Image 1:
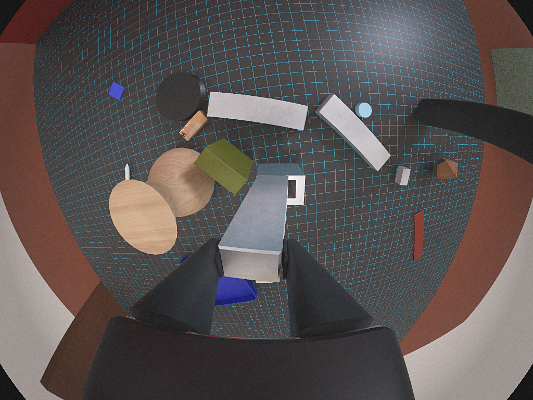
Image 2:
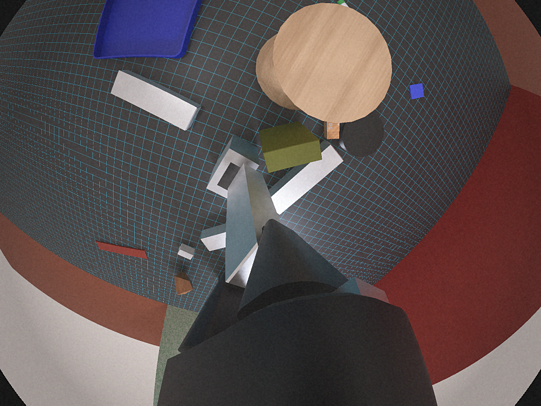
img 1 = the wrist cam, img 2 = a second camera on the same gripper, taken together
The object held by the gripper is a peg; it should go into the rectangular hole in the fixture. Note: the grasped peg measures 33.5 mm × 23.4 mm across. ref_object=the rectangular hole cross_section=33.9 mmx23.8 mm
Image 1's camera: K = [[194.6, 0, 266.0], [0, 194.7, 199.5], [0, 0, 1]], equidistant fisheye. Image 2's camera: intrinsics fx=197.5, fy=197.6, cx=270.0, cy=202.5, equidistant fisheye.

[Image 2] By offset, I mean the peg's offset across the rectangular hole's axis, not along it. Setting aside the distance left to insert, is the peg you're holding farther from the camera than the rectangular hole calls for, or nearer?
Nearer
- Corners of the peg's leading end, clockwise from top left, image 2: (244, 164), (260, 173), (245, 196), (229, 187)
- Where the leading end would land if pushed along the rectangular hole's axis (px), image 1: (272, 181)
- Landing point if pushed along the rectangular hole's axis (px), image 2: (244, 175)
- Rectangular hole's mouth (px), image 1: (281, 189)
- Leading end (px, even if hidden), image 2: (244, 180)

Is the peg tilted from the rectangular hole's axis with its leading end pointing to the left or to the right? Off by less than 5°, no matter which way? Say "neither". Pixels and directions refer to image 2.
neither

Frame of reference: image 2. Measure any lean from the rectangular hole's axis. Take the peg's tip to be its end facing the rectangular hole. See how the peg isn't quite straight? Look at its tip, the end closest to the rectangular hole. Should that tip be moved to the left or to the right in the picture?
Right
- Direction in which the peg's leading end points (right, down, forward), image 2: [-0.17, -0.47, 0.86]
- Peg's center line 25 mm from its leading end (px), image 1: (270, 193)
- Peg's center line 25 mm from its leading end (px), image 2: (246, 190)
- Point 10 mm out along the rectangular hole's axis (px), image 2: (231, 182)
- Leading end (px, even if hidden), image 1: (273, 185)
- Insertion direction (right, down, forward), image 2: [-0.09, -0.57, 0.82]

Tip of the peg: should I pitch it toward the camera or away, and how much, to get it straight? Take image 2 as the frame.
Toward, 7°

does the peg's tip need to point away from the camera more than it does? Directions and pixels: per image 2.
no
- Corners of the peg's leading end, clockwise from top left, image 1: (259, 175), (287, 176), (286, 194), (259, 193)
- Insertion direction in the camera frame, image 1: [0.00, -0.41, 0.91]
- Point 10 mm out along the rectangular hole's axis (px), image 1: (282, 192)
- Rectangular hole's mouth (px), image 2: (232, 178)
